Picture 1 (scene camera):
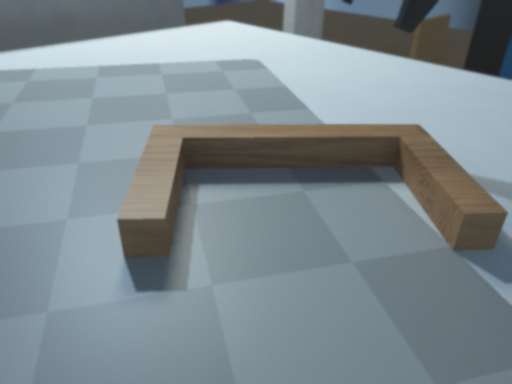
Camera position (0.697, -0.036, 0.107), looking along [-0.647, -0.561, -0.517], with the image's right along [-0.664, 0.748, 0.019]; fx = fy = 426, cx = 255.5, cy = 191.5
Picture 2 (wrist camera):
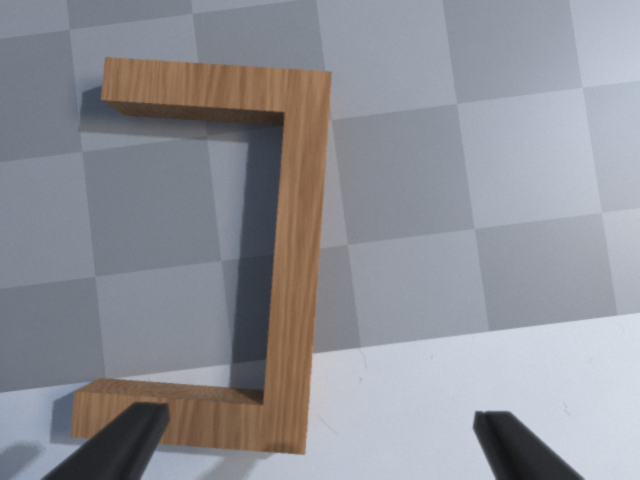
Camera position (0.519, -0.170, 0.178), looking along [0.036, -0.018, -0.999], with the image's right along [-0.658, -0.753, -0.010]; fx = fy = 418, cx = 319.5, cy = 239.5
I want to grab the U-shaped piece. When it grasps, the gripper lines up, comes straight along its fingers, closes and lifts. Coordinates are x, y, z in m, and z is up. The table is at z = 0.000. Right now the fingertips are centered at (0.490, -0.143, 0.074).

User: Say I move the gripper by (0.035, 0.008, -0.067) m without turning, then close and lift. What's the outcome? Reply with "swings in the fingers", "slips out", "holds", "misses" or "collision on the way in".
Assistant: holds

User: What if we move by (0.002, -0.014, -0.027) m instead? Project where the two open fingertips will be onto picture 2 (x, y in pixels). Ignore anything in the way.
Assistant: (230, 343) and (469, 348)

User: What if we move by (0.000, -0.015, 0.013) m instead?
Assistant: (200, 387) and (547, 395)

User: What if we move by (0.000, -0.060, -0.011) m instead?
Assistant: (351, 250) and (622, 256)

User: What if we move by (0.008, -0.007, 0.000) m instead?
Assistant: (169, 367) and (471, 374)

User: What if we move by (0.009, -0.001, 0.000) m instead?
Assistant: (147, 380) and (449, 387)
